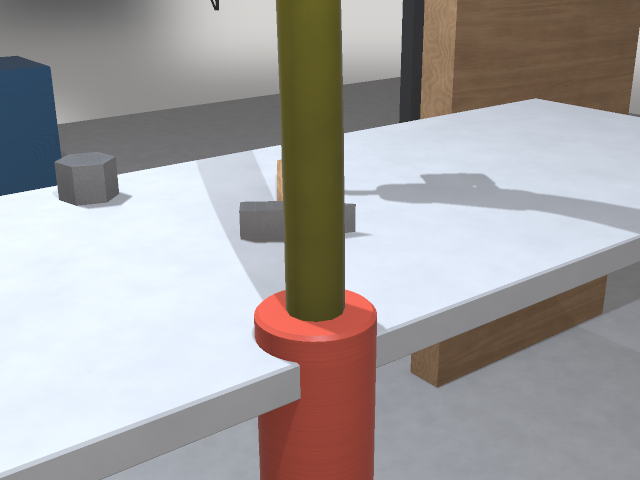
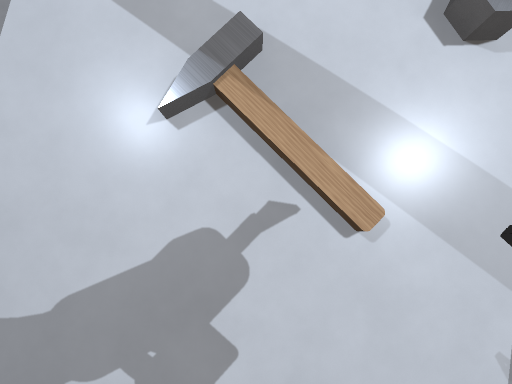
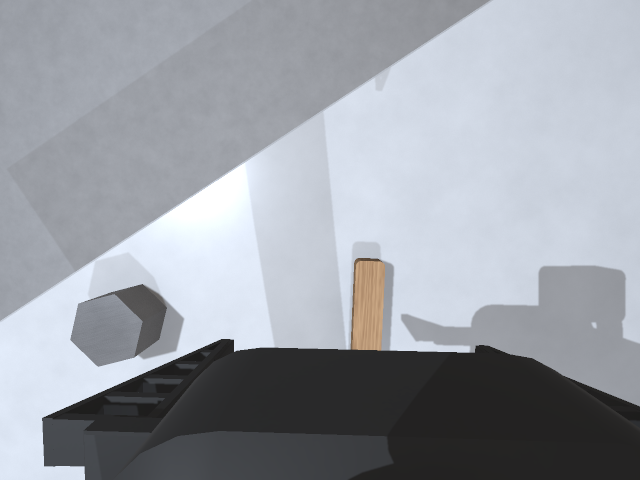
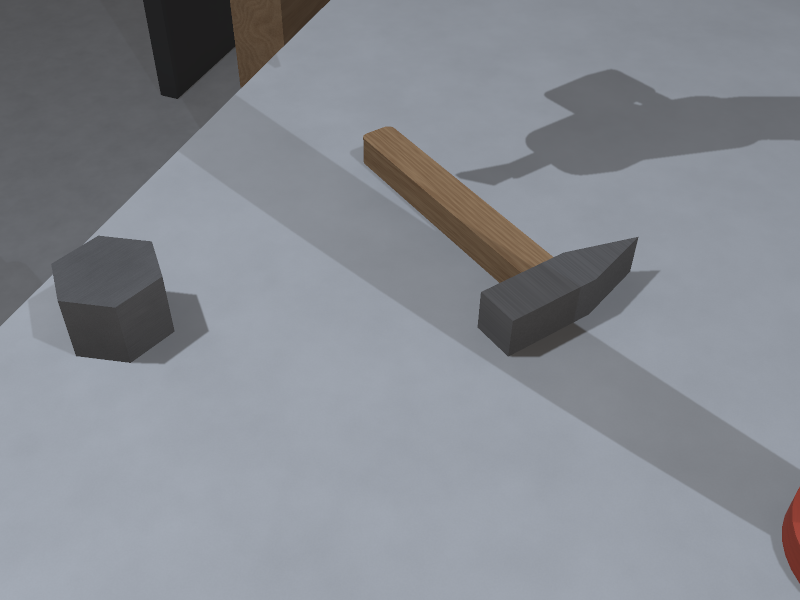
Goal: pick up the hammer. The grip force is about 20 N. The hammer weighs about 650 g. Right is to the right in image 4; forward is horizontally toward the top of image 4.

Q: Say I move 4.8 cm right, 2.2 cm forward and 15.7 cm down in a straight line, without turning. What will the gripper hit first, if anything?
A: Nothing
